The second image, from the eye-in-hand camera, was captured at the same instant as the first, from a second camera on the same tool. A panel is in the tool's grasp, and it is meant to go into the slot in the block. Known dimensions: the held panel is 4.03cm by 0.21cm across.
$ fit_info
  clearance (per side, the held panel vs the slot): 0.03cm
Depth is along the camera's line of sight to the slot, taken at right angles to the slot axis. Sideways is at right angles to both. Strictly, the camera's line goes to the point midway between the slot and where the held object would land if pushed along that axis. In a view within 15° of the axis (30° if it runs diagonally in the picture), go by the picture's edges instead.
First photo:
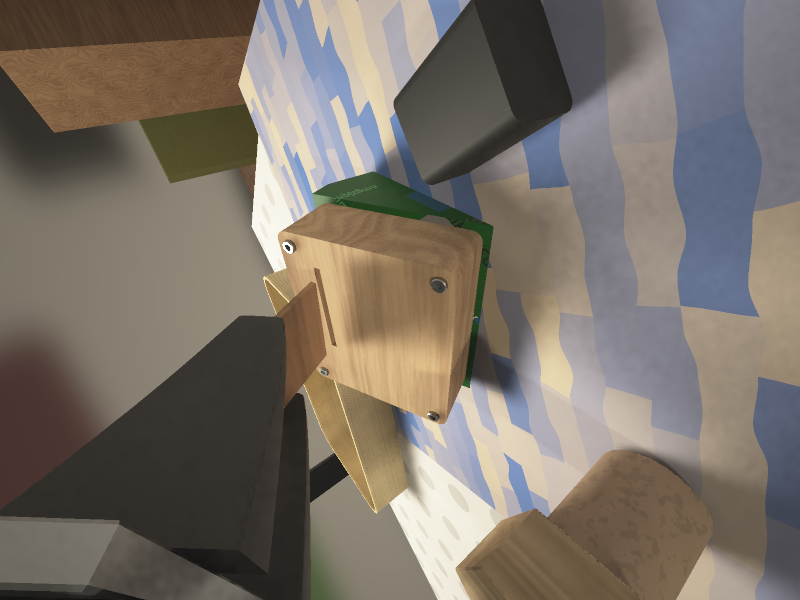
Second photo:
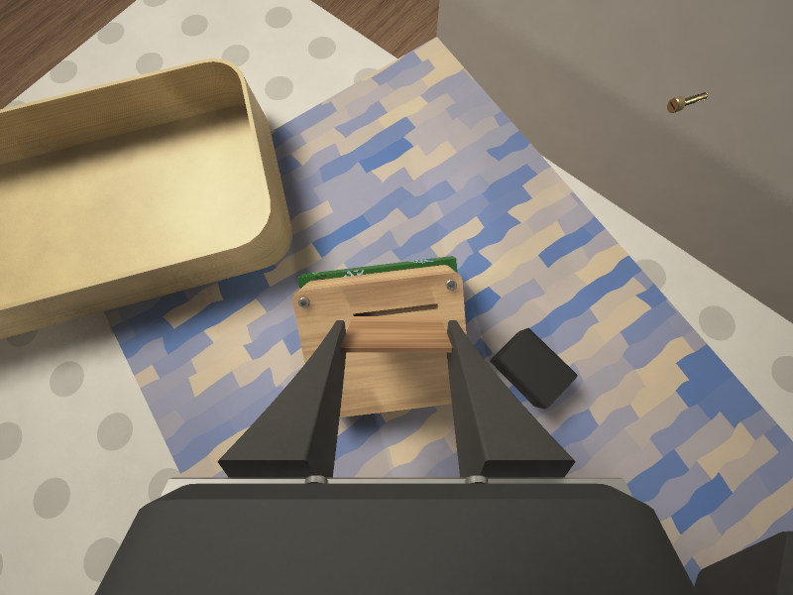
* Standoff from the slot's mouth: 0.63 cm
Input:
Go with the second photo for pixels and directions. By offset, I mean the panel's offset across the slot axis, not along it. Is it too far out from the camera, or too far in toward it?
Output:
Too far out from the camera, 1.6 mm.
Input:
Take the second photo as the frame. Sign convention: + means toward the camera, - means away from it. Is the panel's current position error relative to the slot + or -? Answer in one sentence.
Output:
The error is -.
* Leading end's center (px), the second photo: (396, 318)
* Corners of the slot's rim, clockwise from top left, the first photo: (313, 267), (319, 269), (336, 346), (331, 344)
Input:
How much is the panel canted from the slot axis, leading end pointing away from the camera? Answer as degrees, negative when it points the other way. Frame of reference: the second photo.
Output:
-1
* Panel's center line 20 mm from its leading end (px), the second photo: (396, 334)
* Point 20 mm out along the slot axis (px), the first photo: (293, 344)
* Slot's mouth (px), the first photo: (326, 310)
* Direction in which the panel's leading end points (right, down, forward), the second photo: [0.00, -0.26, 0.97]
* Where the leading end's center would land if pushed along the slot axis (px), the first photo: (329, 311)
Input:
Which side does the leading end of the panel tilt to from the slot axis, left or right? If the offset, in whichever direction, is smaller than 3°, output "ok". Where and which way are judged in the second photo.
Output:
ok
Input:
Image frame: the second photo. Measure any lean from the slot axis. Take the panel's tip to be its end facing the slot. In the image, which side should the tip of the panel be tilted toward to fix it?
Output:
Left
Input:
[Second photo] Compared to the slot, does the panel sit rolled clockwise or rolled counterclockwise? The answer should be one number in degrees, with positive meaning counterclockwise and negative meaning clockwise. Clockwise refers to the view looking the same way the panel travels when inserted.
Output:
-7
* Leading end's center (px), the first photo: (319, 321)
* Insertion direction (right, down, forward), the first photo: [0.45, -0.58, 0.68]
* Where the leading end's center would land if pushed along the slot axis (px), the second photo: (396, 314)
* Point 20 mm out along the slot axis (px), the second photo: (396, 324)
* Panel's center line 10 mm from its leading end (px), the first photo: (304, 339)
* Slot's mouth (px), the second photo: (395, 311)
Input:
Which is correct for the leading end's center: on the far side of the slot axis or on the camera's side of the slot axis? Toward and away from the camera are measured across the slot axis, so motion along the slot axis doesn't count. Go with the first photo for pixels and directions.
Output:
Camera's side
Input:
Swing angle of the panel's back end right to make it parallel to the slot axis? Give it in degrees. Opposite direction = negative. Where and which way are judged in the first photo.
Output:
-2
